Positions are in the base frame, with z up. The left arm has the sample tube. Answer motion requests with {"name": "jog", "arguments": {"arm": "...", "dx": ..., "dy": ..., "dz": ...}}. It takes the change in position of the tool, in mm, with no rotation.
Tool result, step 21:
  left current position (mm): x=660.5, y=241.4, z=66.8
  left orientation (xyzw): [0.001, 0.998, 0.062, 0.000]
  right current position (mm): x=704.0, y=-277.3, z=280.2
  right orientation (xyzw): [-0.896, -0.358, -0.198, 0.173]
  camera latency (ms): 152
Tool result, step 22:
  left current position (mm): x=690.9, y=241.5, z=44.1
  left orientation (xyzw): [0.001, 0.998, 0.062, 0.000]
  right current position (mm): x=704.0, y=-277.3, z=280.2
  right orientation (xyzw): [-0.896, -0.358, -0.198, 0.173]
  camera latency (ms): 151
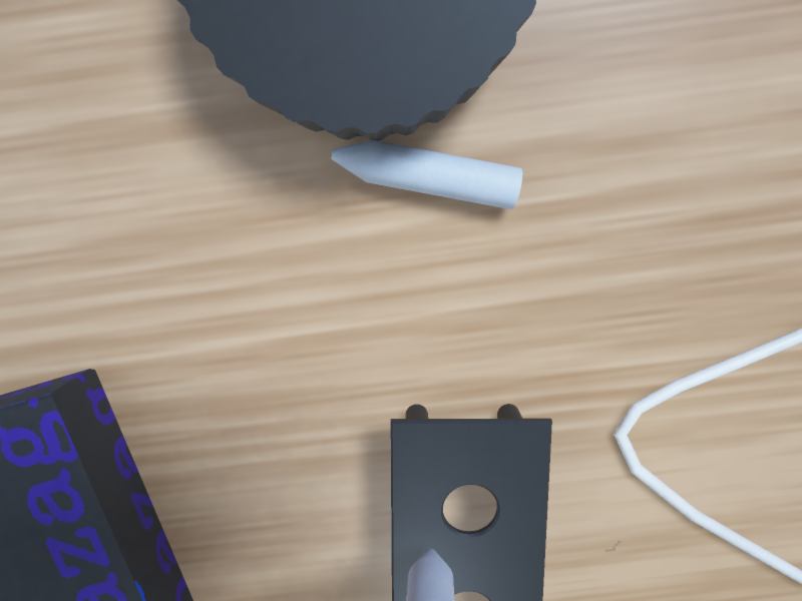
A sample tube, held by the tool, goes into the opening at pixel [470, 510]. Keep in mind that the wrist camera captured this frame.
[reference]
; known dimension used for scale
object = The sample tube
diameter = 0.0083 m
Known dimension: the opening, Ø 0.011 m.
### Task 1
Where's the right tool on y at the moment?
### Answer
-277.3 mm

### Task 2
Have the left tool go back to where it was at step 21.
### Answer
{"name": "jog", "arguments": {"arm": "left", "dx": -30.4, "dy": -0.1, "dz": 22.7}}

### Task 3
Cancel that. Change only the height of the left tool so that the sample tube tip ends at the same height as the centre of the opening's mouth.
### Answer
{"name": "jog", "arguments": {"arm": "left", "dx": 0.0, "dy": 0.0, "dz": -5.0}}

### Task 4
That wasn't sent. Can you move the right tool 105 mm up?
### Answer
{"name": "jog", "arguments": {"arm": "right", "dx": 0.0, "dy": 0.0, "dz": 105.0}}
